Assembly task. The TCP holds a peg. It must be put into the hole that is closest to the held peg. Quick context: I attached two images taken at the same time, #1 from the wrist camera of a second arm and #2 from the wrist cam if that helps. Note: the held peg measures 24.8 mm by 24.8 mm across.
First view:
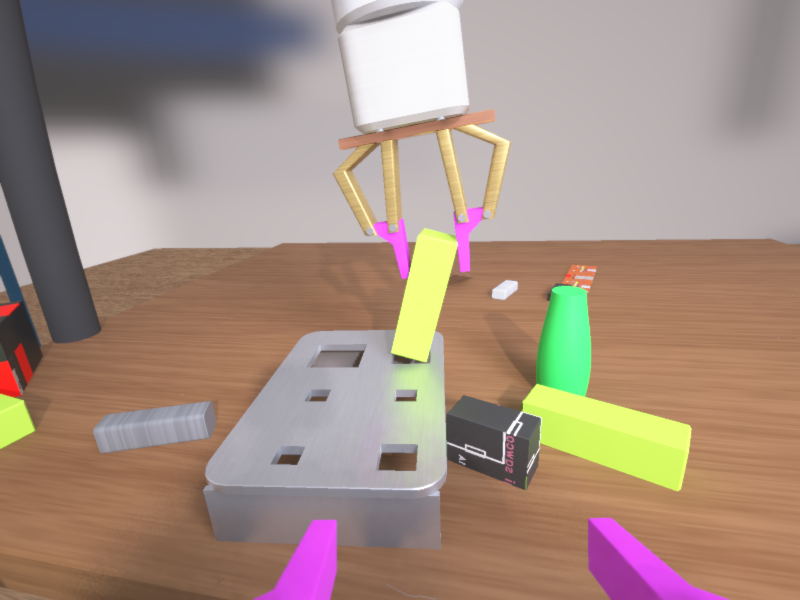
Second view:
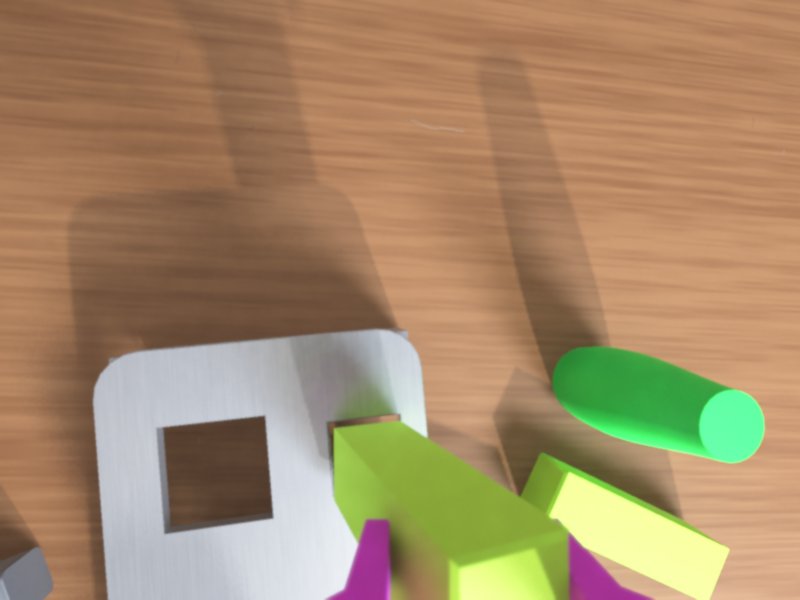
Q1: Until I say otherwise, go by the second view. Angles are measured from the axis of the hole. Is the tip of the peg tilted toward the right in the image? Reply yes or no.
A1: no
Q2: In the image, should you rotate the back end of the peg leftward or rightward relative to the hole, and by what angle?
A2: Leftward, 15.0°
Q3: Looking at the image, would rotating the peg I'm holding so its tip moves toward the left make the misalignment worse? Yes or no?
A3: Yes
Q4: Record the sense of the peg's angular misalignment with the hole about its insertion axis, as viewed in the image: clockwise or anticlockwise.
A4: clockwise
